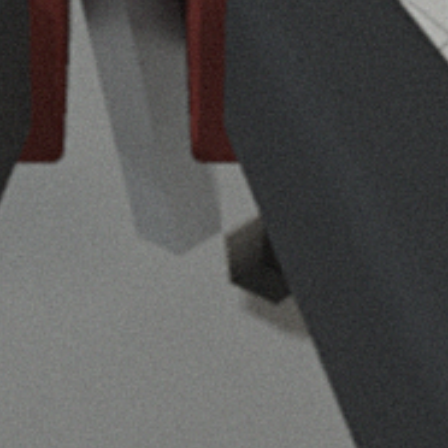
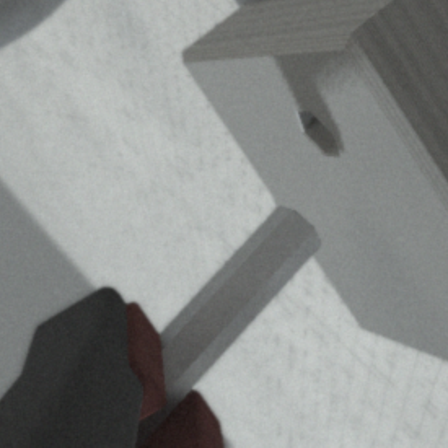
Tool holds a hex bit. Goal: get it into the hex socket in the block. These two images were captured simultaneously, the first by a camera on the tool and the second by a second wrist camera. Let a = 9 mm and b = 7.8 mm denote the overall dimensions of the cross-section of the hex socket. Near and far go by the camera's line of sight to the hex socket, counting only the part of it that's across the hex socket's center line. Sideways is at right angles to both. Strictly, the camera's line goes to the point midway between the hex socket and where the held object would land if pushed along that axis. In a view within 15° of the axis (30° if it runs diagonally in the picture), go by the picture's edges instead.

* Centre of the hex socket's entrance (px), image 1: (270, 256)
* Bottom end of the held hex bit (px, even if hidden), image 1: (179, 213)
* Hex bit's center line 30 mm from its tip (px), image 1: (138, 18)
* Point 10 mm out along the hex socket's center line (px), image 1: (276, 200)
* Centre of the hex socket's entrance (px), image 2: (317, 134)
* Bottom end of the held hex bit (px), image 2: (301, 223)
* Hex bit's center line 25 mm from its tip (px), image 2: (187, 348)
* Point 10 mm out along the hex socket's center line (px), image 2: (268, 174)
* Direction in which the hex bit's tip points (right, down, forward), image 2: [0.70, -0.67, 0.24]
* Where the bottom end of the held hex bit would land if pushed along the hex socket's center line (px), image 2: (351, 181)
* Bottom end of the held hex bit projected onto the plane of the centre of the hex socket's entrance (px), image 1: (177, 271)
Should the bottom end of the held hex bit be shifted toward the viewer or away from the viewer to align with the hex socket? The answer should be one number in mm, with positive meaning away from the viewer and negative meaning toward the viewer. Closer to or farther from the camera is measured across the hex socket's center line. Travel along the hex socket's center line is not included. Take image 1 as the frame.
+2.4
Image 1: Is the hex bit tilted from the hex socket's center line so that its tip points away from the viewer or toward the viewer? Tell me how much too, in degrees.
Away, 1 deg
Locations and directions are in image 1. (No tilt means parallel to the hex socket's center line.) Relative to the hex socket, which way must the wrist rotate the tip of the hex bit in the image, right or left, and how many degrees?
Left, 7 degrees
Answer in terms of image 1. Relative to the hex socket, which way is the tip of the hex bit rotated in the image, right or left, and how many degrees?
Right, 7 degrees
